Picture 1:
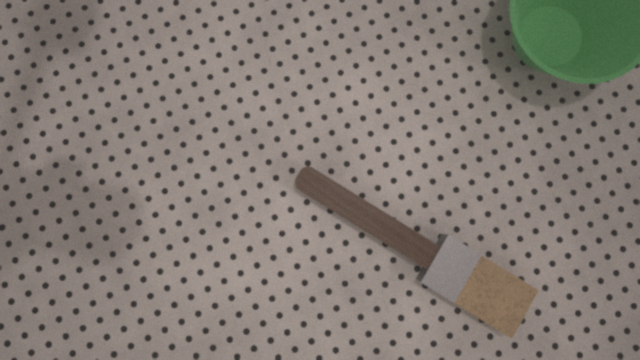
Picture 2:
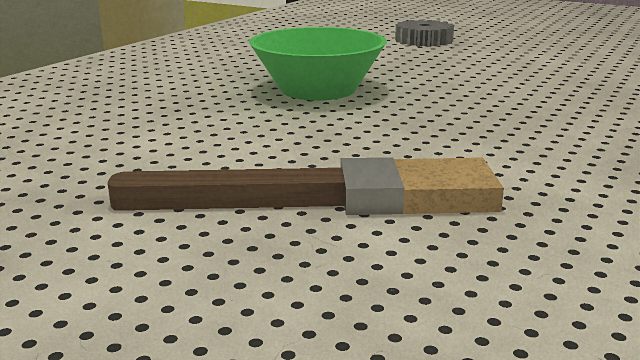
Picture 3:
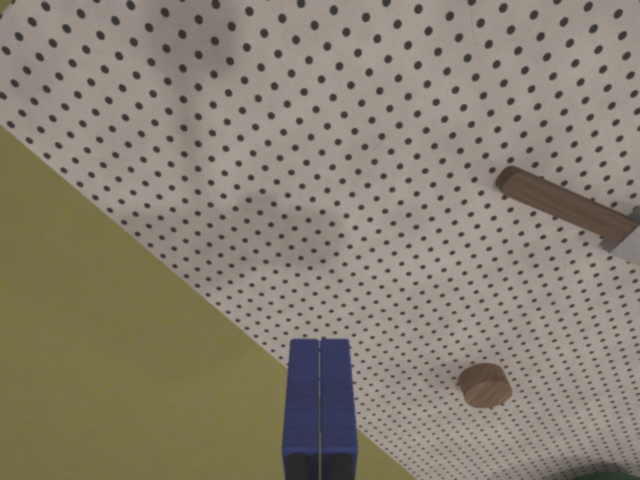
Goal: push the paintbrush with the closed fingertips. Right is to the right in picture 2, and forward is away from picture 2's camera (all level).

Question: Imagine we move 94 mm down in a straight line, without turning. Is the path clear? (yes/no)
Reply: yes
